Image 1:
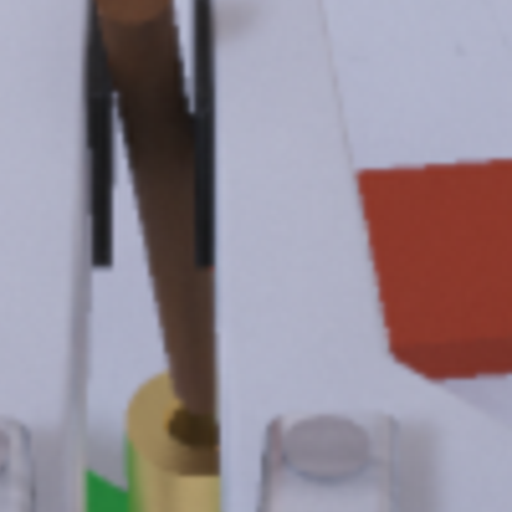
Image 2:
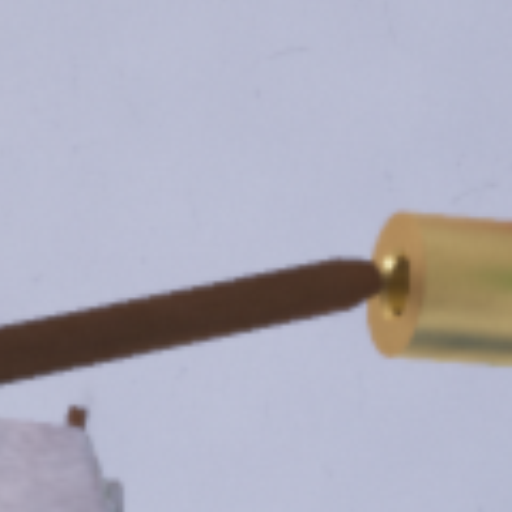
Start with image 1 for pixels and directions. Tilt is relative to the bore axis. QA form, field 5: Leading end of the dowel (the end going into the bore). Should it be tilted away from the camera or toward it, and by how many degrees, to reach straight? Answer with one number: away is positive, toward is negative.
-20°
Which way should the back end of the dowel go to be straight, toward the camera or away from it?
Away from the camera, by 20°.
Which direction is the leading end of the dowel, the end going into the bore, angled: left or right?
right
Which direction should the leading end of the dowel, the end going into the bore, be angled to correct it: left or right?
left
